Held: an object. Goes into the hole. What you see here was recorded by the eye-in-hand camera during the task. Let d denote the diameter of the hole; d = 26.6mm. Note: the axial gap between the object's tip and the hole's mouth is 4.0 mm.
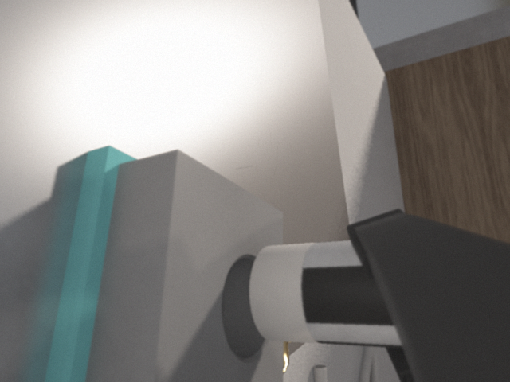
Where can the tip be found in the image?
[271, 291]

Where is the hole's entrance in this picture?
[250, 306]

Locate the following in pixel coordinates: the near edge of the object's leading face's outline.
[248, 291]

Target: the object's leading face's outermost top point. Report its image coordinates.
[270, 246]

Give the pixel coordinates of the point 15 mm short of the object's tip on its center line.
[321, 291]

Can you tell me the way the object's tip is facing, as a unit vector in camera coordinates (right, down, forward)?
[-0.87, 0.13, 0.48]

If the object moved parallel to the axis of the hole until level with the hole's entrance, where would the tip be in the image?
[259, 292]

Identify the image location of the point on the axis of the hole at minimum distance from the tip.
[263, 306]

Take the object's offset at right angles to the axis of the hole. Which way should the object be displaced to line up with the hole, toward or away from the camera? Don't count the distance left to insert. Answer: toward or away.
toward

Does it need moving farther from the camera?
No.

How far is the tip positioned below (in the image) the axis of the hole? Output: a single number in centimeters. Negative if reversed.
-0.4

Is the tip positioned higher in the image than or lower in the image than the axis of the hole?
Higher

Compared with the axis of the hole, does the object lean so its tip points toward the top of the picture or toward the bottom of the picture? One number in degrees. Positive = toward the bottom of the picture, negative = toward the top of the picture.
-1
